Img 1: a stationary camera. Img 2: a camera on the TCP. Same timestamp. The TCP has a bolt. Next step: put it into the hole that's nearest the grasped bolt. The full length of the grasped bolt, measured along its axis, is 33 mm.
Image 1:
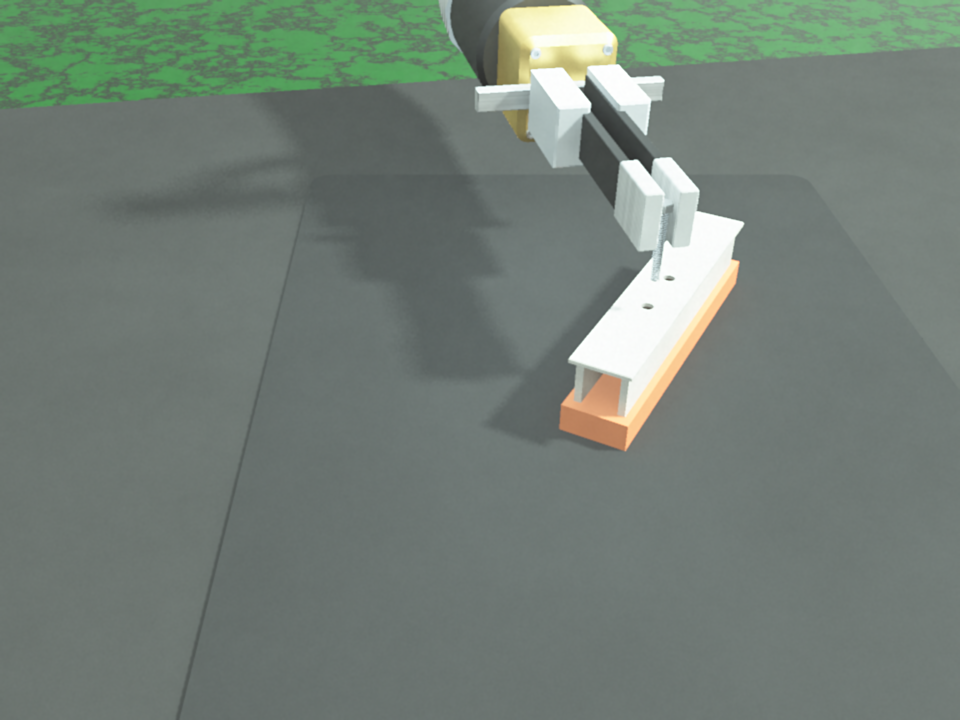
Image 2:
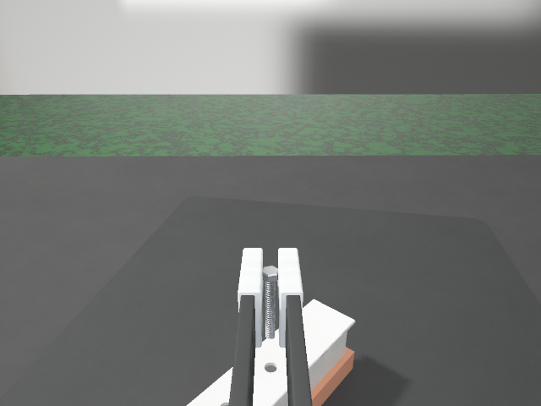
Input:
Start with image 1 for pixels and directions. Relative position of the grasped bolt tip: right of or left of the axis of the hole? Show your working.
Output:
Tip at x=654, y=279, hole at x=647, y=306
Gap along the axis ≈ 13.8 mm
Pushed straight in, it lands at x=650, y=310
Its miss has a component of 3.9 px right
Scale that way ≈ 2.57 px/mm
Offset = 3.9 / 2.57 = 1.5 mm
=> Right
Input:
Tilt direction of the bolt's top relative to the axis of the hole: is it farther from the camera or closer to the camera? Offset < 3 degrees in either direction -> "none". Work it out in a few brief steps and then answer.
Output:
If it were straight, the bolt would be seen about 61° from end-on
It's seen about 61° from end-on
Its top leans 61 - 61 = 0°
=> none
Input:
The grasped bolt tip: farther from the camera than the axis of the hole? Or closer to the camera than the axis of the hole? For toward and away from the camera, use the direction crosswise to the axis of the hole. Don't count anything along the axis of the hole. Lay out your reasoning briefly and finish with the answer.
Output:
Image 1: tip at x=654, y=279, hole at x=647, y=306
Image 2: tip at x=270, y=336, hole at x=270, y=367
Let g be the gap along the axis, d the offset away from image 1's camera, and s the offset to the right in image 1
s ≈ 1.5 mm
In image 1 it looks 10.4 mm out along the axis: 0.86 g + 0.51 d = 10.4
In image 2 it looks 11.6 mm out along the axis: 0.67 g - 0.67 d + 0.3 s = 11.6
Solving: g = 13.8 mm, d = -2.9 mm
=> Closer
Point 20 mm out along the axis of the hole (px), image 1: x=653, y=261
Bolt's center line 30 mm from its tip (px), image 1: x=664, y=209
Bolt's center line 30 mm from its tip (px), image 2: x=270, y=276
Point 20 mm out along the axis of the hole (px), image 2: x=270, y=330
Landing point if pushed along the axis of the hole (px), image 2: x=270, y=361
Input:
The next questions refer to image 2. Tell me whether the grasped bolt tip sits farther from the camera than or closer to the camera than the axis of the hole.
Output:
Farther
